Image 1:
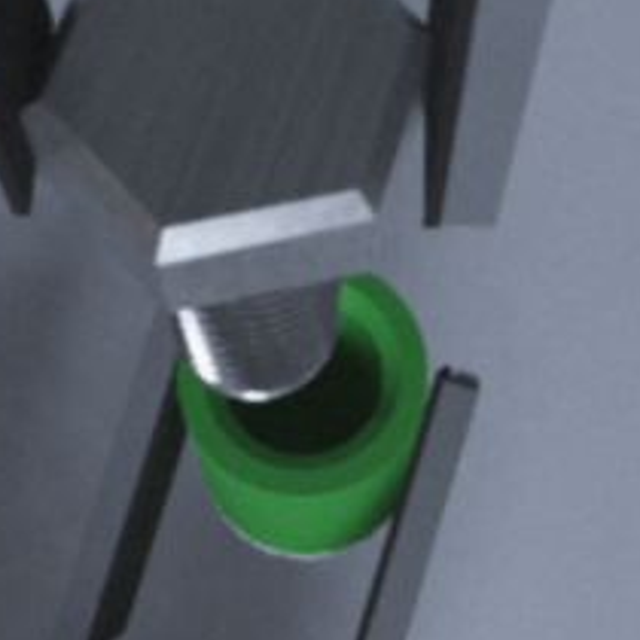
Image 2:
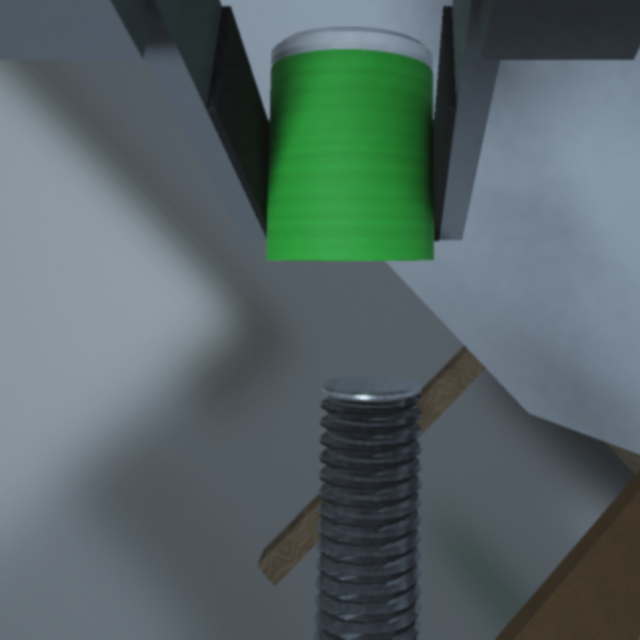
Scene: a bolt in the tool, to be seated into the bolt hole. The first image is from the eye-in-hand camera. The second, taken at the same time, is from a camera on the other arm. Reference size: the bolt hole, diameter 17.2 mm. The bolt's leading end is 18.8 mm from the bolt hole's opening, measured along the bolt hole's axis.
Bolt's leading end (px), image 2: (371, 383)
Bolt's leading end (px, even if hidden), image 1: (257, 322)
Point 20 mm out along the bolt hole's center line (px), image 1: (298, 308)
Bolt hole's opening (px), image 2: (351, 260)
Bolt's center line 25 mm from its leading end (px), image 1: (246, 223)
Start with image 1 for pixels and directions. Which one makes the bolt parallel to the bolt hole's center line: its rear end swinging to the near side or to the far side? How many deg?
0 degrees
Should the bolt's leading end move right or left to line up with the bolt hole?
Right
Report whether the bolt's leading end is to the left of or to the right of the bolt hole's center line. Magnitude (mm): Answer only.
4.0 mm left
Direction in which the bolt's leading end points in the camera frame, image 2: [0.01, -0.99, 0.10]
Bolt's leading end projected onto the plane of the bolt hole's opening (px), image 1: (265, 379)
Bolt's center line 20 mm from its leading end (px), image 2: (369, 518)
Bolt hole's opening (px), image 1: (303, 370)
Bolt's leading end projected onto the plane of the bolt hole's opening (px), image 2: (372, 260)
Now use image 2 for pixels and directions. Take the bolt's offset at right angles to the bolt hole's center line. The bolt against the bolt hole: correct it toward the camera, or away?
away
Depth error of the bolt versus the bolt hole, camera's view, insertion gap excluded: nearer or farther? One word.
nearer
